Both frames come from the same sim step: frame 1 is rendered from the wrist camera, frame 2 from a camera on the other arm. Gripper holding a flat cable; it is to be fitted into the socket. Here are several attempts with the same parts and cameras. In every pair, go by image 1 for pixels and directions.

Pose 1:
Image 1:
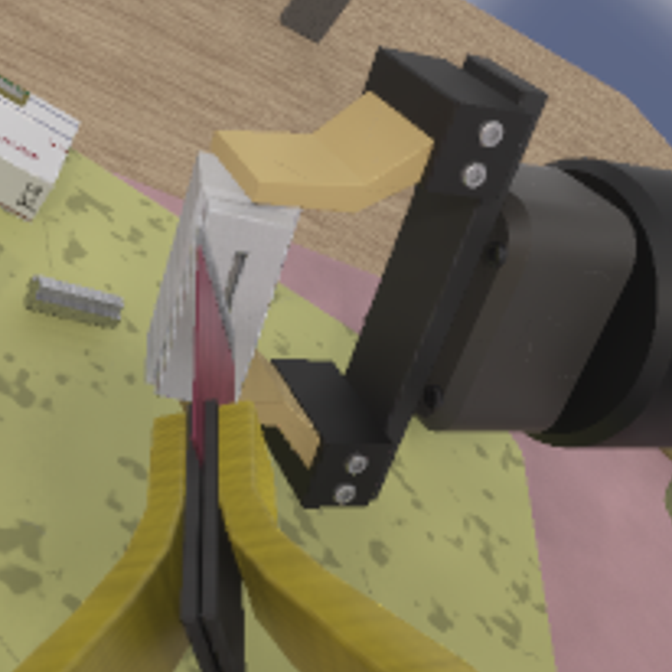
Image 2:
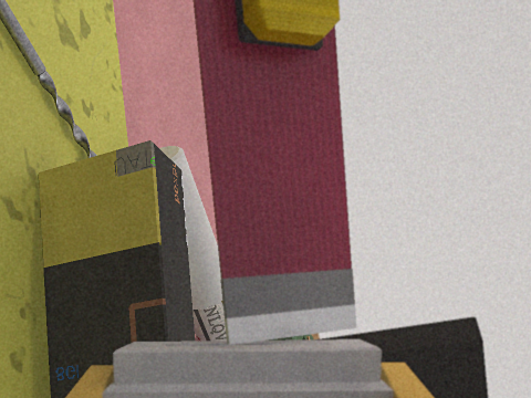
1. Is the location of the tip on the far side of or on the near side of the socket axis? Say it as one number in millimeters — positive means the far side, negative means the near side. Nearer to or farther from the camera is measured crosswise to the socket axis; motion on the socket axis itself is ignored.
-8.6

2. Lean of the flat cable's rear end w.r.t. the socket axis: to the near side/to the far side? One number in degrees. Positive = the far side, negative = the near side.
4

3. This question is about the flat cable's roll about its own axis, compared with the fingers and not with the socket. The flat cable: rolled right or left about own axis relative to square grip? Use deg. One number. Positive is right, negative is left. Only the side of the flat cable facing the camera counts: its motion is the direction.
0

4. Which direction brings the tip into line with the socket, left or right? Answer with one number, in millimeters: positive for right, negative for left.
0.3
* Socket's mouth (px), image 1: [222, 315]
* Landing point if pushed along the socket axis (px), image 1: [216, 273]

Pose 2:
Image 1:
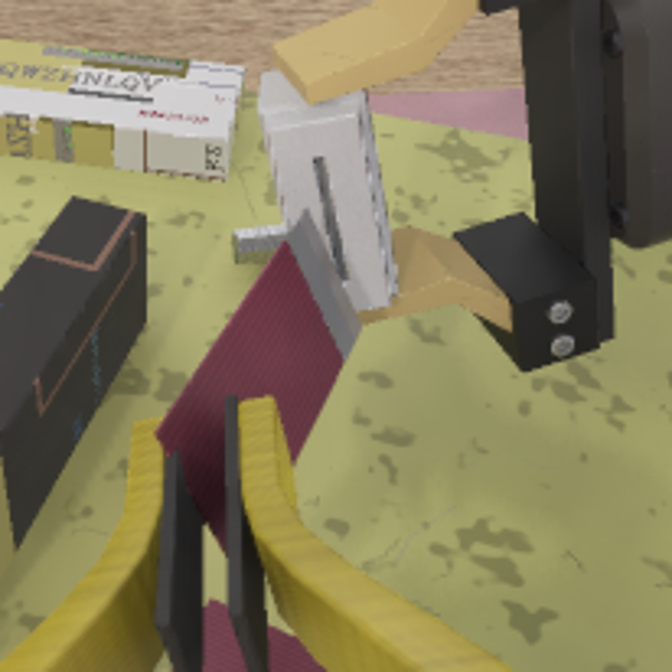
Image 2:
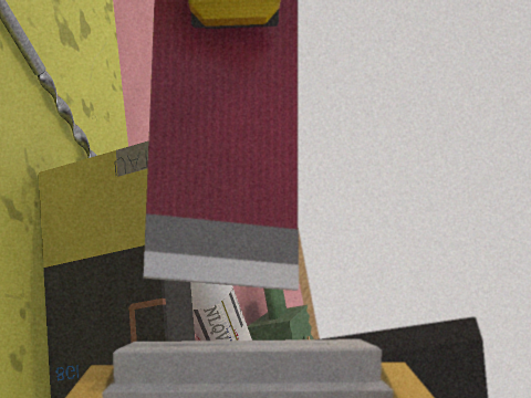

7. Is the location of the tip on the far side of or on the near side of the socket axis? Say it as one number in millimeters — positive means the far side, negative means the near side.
3.6

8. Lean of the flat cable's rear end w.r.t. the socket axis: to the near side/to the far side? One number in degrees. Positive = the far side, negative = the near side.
2

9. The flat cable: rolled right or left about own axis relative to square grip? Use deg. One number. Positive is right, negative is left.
-13

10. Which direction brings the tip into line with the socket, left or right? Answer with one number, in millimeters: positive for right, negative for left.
-0.3
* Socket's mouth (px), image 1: [331, 223]
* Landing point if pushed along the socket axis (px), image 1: [333, 240]

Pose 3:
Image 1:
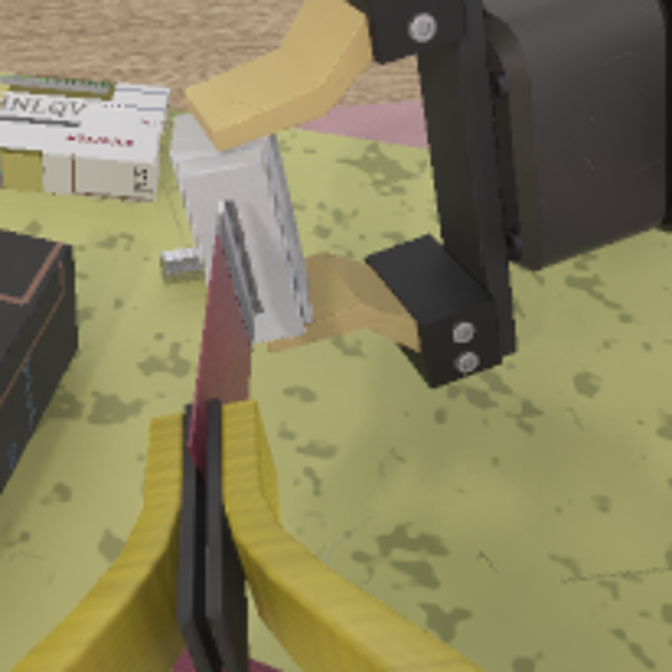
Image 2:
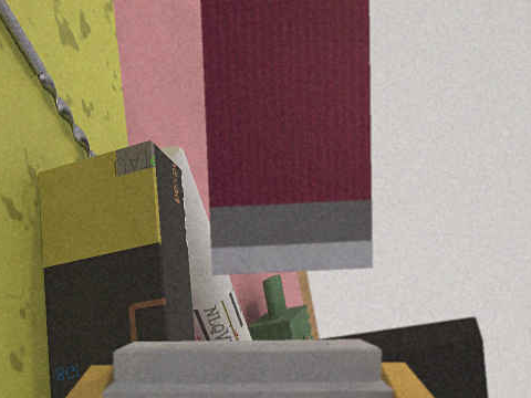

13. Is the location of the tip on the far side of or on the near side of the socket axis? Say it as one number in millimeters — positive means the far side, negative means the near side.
-7.0

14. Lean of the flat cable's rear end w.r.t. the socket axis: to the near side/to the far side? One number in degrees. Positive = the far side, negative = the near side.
2

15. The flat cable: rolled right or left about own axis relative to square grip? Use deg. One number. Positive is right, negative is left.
0

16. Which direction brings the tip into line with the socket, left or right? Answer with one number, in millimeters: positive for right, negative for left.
1.1
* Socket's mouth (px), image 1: [244, 260]
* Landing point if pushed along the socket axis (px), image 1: [238, 227]

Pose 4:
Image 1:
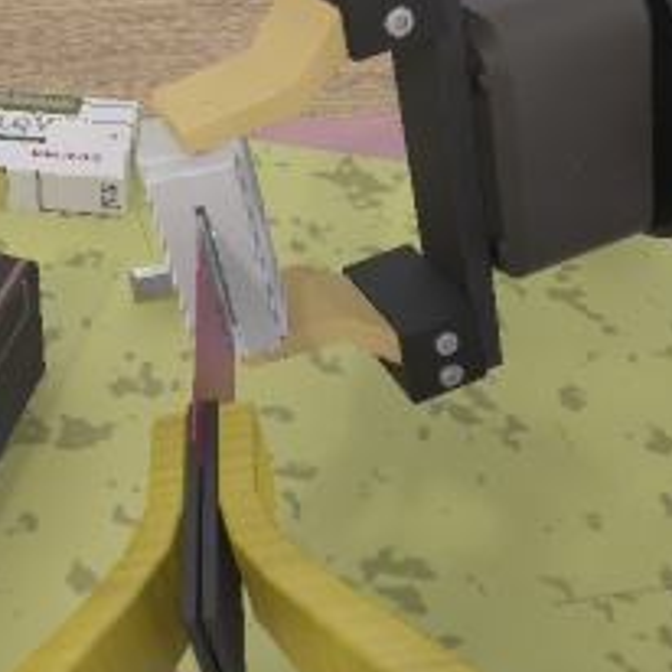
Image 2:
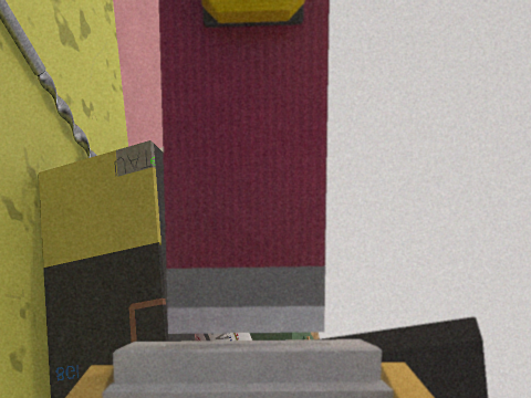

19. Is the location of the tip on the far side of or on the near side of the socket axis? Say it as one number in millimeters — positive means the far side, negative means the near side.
0.0

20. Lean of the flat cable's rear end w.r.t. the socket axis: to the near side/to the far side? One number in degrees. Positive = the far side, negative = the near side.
0

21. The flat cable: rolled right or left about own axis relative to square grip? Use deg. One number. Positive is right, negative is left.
0

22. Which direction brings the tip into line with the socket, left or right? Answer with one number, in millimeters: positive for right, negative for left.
0.0
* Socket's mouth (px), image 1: [216, 270]
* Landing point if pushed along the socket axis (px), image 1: [216, 270]

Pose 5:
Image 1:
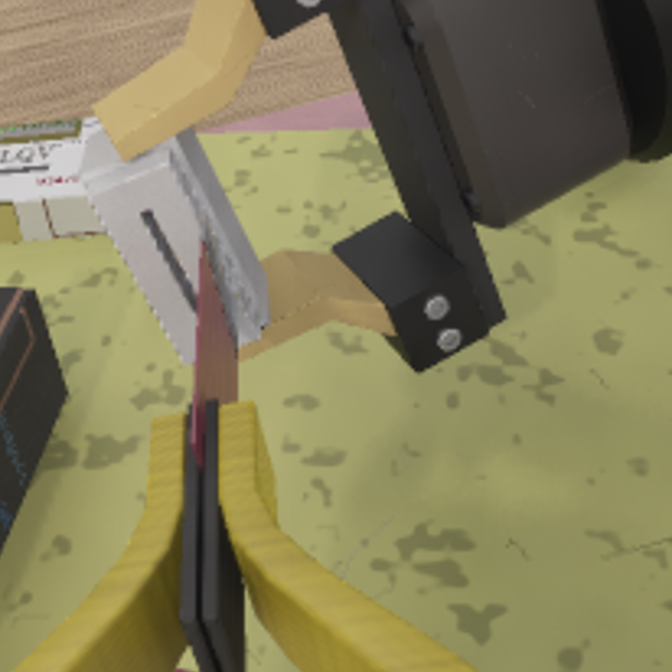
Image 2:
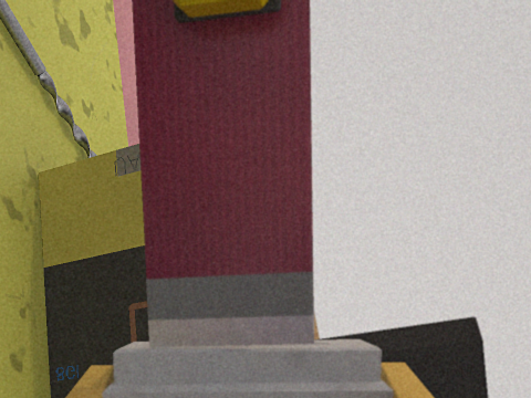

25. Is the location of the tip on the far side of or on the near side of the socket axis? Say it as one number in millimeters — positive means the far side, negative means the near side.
-1.0

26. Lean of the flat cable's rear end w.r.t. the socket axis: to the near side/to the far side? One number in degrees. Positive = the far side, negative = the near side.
2

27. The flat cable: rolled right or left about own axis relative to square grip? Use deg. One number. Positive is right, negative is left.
0

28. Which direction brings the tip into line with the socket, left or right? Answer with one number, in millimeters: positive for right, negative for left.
-7.4
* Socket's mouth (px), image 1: [177, 271]
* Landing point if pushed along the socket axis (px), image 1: [220, 267]

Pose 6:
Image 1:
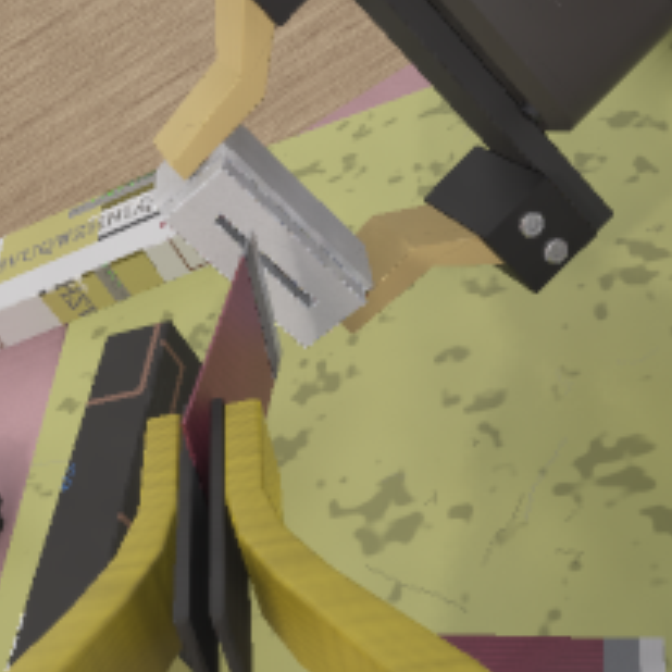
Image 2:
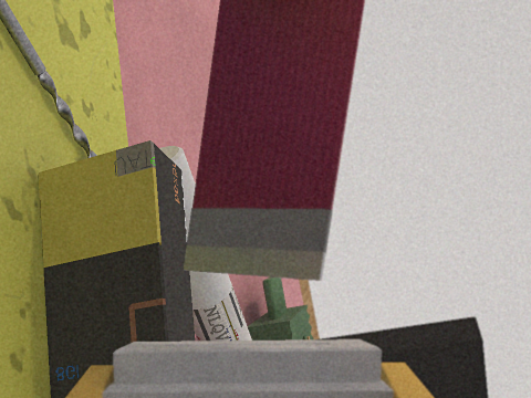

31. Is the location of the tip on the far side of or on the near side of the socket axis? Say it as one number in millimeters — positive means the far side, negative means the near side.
-0.3

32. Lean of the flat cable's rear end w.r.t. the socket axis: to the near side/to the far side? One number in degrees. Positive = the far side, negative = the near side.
-4

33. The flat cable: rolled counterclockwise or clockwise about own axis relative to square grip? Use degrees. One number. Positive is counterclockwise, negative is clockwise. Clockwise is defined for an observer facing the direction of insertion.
0

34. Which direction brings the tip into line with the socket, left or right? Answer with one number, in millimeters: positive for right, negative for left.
0.2
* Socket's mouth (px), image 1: [266, 263]
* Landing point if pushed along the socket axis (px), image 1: [264, 262]
